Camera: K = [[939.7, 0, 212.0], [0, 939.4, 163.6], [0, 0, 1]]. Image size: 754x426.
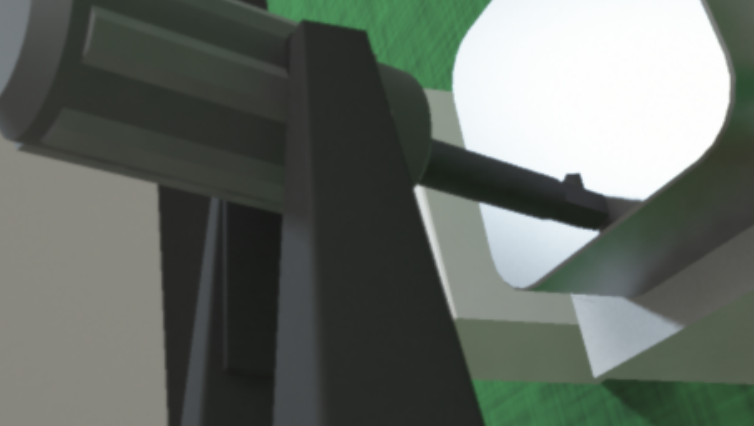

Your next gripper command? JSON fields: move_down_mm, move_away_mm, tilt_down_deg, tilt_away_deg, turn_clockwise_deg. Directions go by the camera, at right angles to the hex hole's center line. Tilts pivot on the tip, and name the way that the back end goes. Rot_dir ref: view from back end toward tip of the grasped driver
{"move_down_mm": -2.6, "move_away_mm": 6.5, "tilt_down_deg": 8, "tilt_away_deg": 14, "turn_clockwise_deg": -4}
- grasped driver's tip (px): [592, 211]
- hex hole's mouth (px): [571, 193]
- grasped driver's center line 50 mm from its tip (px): [326, 132]
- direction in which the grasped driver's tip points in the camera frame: [0.85, 0.22, 0.48]
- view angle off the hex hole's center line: 54°

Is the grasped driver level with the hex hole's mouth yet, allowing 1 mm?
yes
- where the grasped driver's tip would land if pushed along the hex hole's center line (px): [597, 212]
